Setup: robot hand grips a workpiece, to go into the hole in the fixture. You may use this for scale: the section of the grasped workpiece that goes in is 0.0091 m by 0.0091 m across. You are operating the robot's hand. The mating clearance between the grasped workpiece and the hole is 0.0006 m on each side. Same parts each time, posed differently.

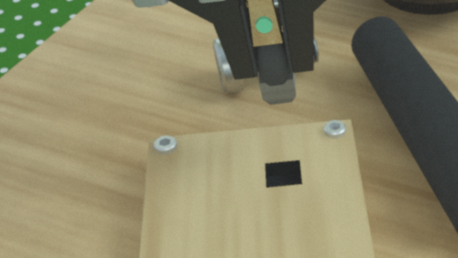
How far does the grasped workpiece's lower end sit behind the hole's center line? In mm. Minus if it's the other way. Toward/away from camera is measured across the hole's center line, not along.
7.2
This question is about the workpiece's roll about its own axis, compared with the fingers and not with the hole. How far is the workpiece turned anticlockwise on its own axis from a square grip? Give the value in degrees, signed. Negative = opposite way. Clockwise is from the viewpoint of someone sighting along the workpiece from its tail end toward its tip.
0
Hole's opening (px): (283, 173)
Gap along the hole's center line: 22.1 mm

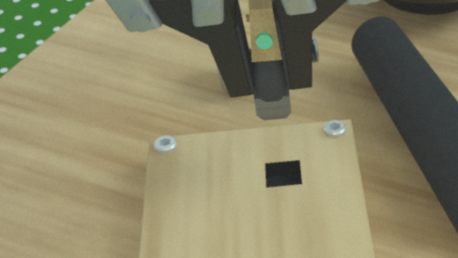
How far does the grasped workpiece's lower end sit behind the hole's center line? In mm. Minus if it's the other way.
-0.1
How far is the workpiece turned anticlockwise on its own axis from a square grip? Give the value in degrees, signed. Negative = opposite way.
0
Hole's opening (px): (283, 173)
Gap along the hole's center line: 23.0 mm
